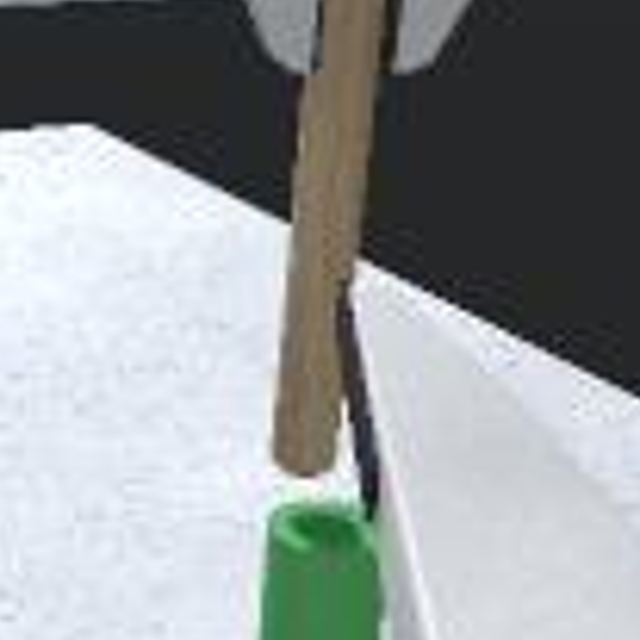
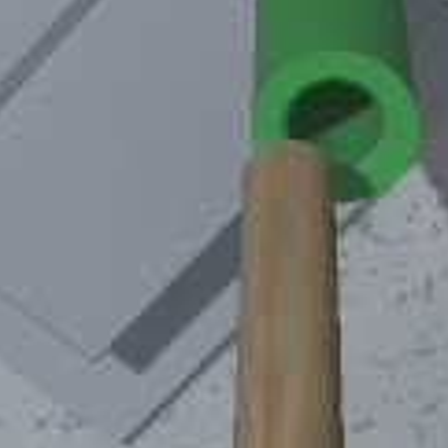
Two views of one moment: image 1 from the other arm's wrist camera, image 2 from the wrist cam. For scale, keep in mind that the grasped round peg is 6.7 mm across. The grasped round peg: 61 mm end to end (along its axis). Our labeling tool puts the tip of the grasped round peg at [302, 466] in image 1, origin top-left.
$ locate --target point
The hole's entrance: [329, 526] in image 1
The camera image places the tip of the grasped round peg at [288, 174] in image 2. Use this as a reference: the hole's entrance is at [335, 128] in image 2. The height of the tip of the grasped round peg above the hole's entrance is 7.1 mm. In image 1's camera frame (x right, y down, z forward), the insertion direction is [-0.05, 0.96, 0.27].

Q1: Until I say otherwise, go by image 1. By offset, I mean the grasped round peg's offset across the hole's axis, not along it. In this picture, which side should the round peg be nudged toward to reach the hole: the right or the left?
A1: It should be nudged toward the right.

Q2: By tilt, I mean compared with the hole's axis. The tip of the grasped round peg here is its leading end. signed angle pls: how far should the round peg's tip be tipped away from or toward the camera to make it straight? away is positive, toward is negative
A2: -3°

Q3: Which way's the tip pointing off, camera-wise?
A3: Away from the camera.

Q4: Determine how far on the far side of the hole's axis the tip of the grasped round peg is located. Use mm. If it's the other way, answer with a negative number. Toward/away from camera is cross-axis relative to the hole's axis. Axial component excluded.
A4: -1.6

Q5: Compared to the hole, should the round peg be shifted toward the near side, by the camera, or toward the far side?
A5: Toward the far side, 1.6 mm.
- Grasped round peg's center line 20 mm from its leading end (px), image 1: [320, 282]
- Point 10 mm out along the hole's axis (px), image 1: [336, 436]
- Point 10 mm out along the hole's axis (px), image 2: [337, 184]
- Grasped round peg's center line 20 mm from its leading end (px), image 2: [288, 315]
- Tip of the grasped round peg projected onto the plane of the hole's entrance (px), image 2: [288, 136]
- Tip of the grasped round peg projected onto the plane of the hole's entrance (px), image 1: [297, 530]
